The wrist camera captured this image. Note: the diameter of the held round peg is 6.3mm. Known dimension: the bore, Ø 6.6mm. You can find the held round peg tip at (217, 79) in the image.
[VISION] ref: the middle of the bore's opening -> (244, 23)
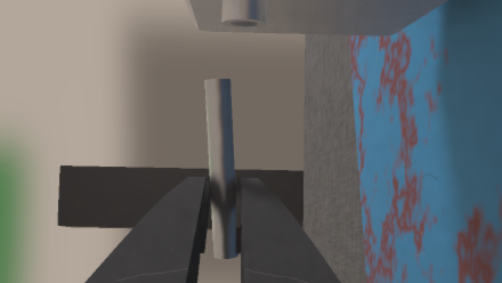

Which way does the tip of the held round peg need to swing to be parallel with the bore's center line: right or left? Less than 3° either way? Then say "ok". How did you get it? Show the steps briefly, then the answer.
Tip at (217, 79)
30 mm back along its center line: (223, 201)
If it were straight, that would be at (215, 202)
The difference has a component of 8.0 px right
At about 4.0 px/mm, that's 8.0 / 4.0 = 2.0 mm
Its rear end leans asin(2.0 / 30) = 4° that way, so its tip points left
Answer: right

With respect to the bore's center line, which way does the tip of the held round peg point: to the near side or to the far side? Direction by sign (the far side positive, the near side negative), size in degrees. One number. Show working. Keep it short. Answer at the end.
If it were straight, the held round peg would be seen about 84° from end-on
It's seen about 86° from end-on
Its rear end leans 86 - 84 = 2° to the far side, so its tip points to the near side
Answer: -2

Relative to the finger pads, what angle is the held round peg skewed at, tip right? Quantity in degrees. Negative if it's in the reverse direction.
-4

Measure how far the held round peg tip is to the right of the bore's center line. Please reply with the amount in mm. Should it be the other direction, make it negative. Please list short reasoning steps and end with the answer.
Tip at (217, 79), bore at (244, 23)
Gap along the axis ≈ 13.2 mm
Pushed straight in, it lands at (218, 23)
Its miss has a component of 25.8 px left
Scale that way ≈ 4.18 px/mm
Offset = 25.8 / 4.18 = 6.2 mm
Answer: -6.2

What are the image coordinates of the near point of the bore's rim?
(244, 20)

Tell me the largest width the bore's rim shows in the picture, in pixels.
27

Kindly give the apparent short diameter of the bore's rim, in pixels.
6

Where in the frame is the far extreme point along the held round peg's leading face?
(217, 80)

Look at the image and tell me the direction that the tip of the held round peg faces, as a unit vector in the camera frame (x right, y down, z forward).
[-0.04, -0.99, -0.15]
